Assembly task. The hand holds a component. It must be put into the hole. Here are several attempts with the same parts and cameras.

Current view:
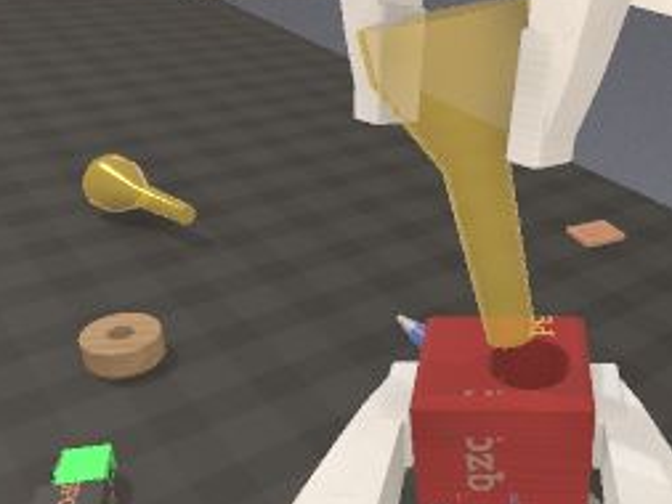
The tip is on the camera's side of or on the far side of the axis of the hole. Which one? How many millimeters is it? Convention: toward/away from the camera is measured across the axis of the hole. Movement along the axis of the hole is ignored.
Far side, 3 mm
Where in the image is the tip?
(511, 335)
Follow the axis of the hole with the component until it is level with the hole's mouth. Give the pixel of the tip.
(511, 355)

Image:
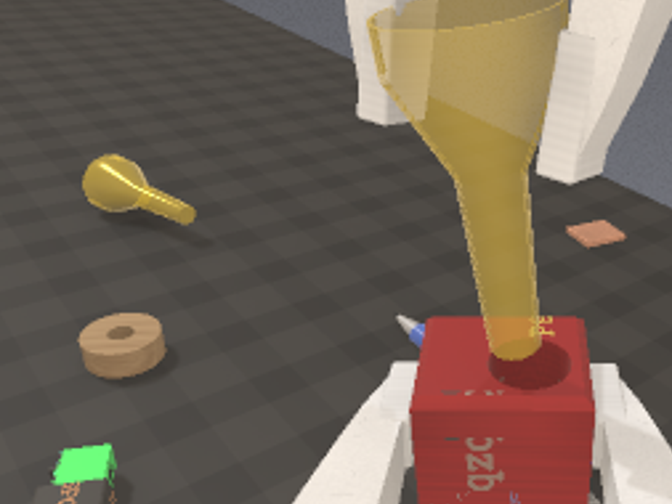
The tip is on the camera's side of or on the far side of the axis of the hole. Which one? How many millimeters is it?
Camera's side, 5 mm
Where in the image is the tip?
(515, 344)
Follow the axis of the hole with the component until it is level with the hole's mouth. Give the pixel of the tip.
(515, 374)

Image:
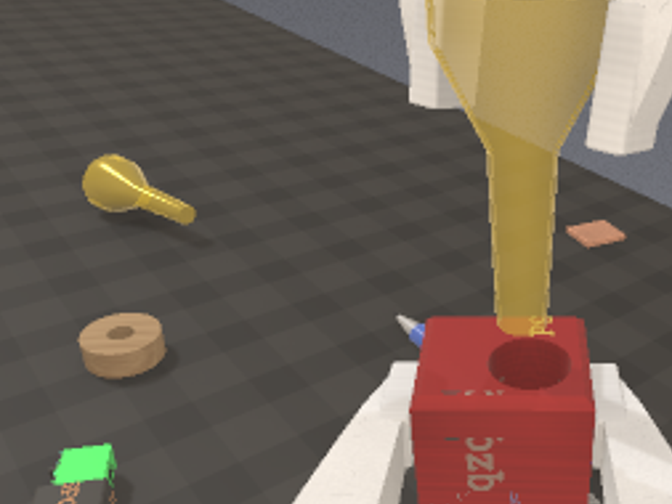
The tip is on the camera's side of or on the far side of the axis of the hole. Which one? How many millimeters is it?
Far side, 1 mm
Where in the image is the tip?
(521, 321)
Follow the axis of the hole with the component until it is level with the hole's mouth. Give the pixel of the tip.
(521, 361)

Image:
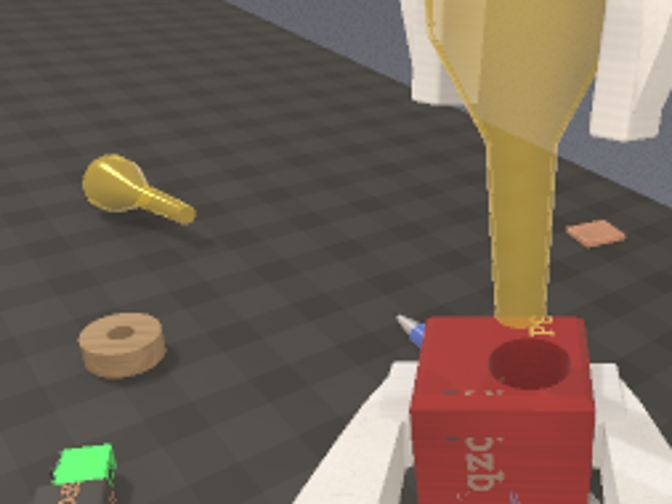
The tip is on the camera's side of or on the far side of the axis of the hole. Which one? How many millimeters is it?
Far side, 2 mm
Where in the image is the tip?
(520, 314)
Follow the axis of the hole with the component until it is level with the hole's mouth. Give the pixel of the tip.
(520, 358)

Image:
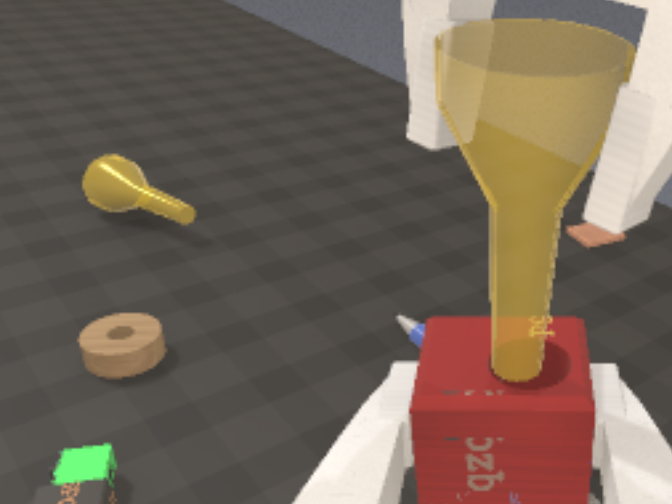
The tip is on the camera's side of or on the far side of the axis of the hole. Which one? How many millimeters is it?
Camera's side, 5 mm
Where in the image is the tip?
(516, 364)
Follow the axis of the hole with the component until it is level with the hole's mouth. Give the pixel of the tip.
(516, 374)

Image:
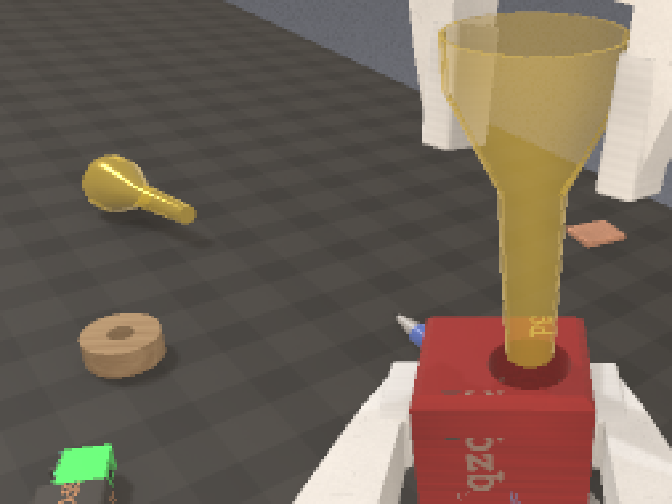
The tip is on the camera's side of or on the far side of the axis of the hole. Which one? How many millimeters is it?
0 mm
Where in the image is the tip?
(529, 352)
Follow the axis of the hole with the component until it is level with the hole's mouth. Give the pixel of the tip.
(529, 362)

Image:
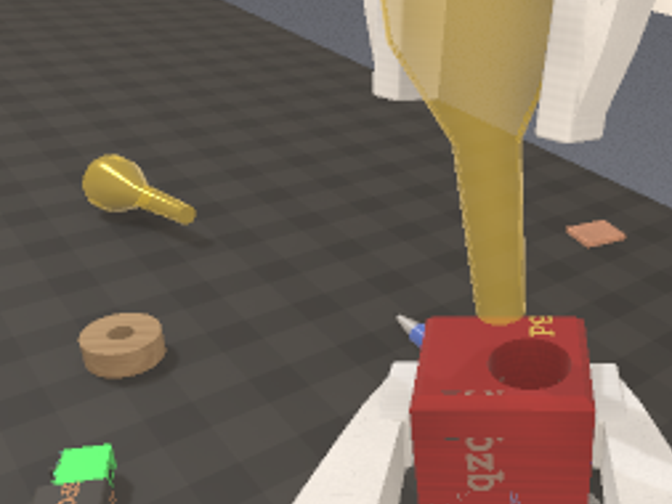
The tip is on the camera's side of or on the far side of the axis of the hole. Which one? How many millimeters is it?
Far side, 5 mm
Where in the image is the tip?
(500, 311)
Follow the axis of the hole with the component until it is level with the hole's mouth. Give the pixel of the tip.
(501, 349)

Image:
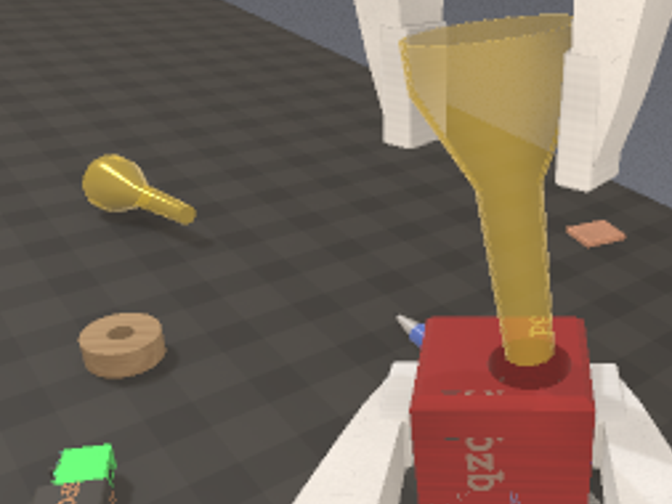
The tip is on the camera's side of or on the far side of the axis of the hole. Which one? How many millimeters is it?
0 mm
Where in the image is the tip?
(529, 352)
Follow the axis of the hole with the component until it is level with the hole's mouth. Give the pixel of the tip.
(529, 362)
